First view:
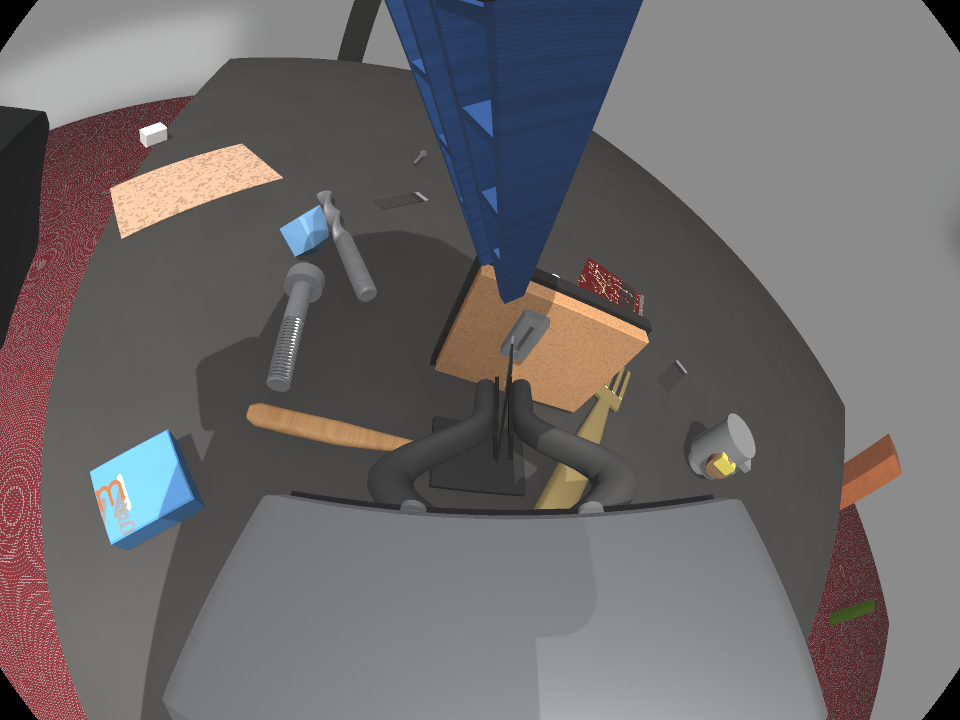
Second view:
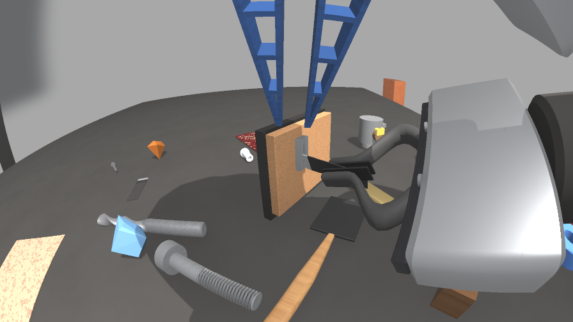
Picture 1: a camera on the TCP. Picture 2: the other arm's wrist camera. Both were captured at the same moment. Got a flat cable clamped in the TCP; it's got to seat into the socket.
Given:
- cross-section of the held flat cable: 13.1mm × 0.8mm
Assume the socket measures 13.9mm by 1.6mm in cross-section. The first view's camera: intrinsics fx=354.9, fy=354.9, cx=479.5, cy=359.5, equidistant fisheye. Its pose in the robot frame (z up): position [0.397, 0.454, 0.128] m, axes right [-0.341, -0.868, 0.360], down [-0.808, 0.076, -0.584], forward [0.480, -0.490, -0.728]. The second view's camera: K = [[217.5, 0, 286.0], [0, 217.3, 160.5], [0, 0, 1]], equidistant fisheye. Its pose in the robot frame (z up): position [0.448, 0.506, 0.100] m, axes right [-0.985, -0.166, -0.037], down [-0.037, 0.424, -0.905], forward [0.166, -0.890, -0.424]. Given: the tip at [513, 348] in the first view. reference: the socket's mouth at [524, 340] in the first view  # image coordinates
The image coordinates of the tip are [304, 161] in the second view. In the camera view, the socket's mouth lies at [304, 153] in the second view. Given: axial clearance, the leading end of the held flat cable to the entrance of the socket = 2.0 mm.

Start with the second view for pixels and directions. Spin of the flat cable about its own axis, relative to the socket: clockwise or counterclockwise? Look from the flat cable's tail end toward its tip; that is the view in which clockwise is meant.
counterclockwise

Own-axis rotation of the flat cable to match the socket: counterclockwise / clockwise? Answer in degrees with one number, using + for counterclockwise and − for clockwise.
-24.0

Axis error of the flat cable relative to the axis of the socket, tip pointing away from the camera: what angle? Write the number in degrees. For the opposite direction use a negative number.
3.9

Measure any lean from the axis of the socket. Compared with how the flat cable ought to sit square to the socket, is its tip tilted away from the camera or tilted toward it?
Away from the camera

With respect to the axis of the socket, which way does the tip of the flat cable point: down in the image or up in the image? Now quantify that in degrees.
up, 2.1°

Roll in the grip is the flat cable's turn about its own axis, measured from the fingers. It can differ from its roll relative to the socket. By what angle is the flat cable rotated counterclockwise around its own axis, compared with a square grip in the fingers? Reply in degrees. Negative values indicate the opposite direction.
-0.2
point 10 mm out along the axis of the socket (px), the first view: [523, 360]
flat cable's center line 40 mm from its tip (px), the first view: [498, 442]
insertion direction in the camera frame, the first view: [0.09, -0.75, 0.65]
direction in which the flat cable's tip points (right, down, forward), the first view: [0.16, -0.73, 0.67]
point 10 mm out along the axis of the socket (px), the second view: [317, 157]
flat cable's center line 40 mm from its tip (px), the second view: [361, 179]
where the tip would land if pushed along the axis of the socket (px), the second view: [302, 160]
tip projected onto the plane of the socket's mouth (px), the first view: [513, 344]
